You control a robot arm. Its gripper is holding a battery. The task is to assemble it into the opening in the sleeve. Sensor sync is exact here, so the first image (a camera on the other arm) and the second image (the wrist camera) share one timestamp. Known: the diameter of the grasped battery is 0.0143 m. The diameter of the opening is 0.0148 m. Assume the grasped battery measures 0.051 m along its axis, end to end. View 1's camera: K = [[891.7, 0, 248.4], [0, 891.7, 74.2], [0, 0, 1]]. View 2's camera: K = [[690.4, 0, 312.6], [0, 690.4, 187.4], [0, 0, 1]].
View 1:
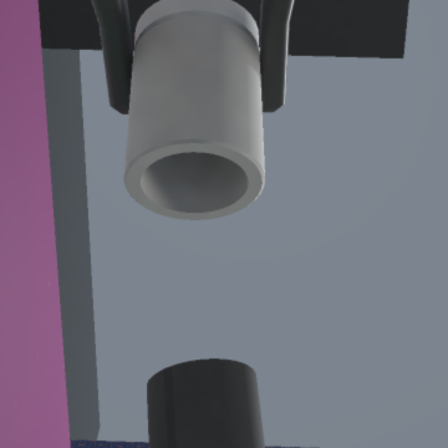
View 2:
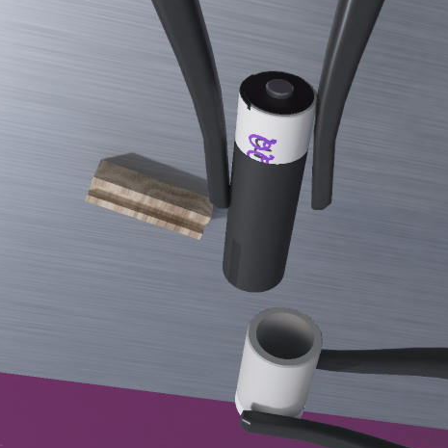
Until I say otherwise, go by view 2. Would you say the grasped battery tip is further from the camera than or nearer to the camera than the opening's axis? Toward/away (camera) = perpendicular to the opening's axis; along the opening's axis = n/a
nearer

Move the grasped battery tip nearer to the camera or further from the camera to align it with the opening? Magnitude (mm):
further, 2.1 mm
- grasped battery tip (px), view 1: (201, 378)
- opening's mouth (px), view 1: (194, 183)
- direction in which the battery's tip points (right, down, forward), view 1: [-0.11, -0.76, 0.63]
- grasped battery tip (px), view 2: (253, 268)
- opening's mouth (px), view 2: (285, 335)
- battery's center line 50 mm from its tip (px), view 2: (279, 91)
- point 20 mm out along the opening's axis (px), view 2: (297, 280)
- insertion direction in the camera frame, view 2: [-0.17, 0.77, 0.61]
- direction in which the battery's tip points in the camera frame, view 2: [-0.15, 0.72, 0.68]
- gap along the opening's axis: 23.1 mm
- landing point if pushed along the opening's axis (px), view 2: (242, 333)
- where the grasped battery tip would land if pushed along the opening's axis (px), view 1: (202, 225)

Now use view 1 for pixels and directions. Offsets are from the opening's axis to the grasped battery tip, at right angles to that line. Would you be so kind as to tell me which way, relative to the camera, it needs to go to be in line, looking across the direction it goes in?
Toward the camera

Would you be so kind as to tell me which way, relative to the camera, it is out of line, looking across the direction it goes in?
Away from the camera
